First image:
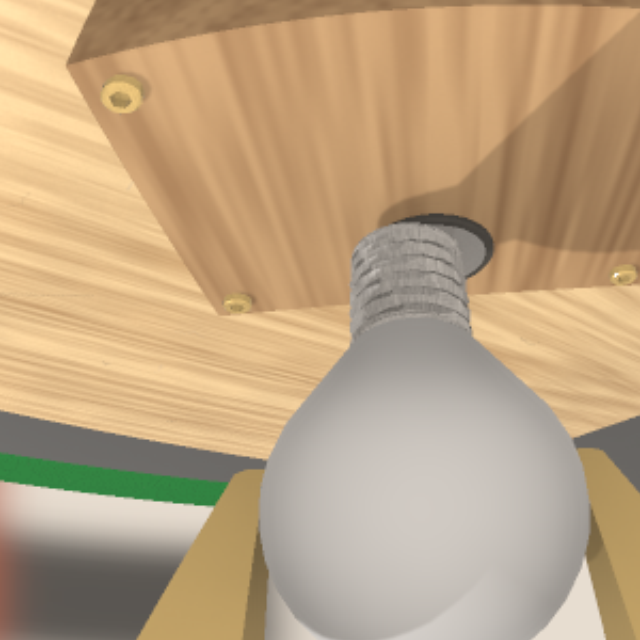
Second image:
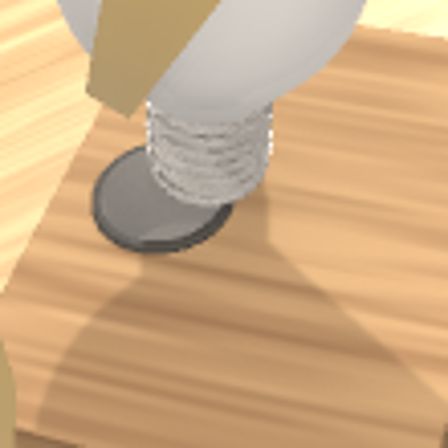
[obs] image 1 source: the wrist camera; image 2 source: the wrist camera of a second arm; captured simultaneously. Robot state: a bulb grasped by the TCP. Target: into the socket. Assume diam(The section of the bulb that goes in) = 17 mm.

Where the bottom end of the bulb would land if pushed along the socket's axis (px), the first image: (404, 238)
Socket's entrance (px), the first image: (430, 257)

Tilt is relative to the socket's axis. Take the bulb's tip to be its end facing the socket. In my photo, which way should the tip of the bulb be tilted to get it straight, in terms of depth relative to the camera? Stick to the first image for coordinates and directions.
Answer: Toward the camera

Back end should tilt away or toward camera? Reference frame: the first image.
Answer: away
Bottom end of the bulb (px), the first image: (406, 258)
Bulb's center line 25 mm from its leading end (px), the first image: (416, 407)
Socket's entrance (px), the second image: (162, 191)
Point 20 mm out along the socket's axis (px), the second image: (139, 89)
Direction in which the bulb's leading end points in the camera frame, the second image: [-0.10, 0.68, 0.73]
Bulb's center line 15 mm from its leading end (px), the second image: (209, 86)
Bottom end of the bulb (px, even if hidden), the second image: (208, 161)

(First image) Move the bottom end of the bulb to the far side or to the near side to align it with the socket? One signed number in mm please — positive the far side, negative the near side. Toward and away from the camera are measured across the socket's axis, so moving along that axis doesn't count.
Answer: 6.0

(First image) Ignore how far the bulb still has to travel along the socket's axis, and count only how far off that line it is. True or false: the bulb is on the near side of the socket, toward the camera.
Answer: True
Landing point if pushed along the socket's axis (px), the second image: (211, 178)

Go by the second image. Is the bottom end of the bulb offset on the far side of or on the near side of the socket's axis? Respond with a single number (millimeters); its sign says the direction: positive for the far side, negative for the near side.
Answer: 0.5
